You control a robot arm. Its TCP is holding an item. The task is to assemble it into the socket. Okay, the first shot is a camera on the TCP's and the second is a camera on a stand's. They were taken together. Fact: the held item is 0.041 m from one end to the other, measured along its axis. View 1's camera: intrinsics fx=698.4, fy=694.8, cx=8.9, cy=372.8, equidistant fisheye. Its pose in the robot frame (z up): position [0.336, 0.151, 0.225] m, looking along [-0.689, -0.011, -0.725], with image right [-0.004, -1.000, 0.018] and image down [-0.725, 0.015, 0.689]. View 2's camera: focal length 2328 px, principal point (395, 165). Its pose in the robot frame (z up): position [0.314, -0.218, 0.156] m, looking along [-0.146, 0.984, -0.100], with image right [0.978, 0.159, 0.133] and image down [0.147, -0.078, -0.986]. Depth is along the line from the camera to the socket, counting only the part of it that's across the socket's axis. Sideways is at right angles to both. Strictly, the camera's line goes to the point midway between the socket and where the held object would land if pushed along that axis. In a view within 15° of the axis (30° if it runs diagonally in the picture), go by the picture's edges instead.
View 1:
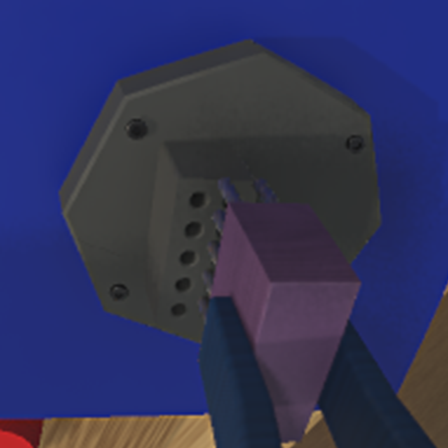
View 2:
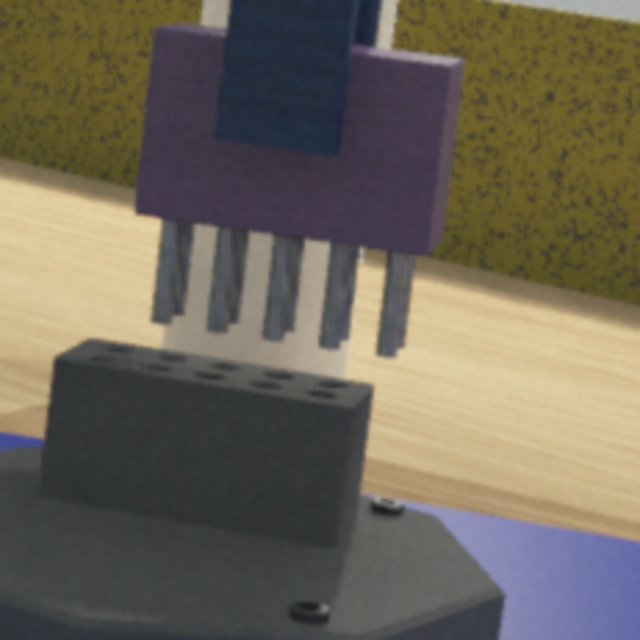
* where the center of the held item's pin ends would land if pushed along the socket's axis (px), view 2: (271, 384)

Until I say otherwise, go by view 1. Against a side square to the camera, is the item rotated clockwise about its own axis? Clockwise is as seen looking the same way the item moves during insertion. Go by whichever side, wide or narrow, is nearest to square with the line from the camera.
yes

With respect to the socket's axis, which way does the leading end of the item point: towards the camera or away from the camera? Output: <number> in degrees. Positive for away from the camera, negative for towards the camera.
-1

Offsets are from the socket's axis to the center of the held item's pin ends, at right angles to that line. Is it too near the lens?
Yes
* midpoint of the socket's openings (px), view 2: (217, 371)
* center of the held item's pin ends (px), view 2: (278, 334)
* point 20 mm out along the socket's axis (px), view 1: (226, 310)
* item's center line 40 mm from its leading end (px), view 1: (287, 368)
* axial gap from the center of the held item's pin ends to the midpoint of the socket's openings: 7.1 mm
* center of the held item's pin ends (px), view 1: (230, 245)
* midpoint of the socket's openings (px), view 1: (204, 259)
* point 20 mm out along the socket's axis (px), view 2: (234, 233)
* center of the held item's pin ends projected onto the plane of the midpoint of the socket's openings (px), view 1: (222, 229)
